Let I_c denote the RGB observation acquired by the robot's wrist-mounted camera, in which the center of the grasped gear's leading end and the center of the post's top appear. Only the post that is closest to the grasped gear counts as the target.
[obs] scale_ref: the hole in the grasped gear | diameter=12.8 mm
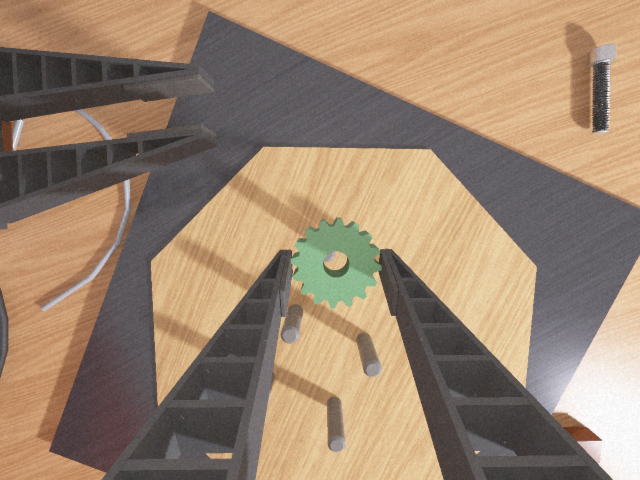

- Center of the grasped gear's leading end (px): [334, 258]
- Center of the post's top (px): [325, 252]
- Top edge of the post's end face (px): [325, 246]
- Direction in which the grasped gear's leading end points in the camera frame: [-0.01, -0.13, 0.99]
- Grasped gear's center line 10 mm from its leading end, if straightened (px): [335, 261]
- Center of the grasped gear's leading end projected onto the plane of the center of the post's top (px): [333, 253]

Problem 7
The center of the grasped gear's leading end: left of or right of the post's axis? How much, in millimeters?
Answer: 4.6 mm right

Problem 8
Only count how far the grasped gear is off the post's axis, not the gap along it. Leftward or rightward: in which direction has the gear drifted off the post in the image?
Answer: Rightward
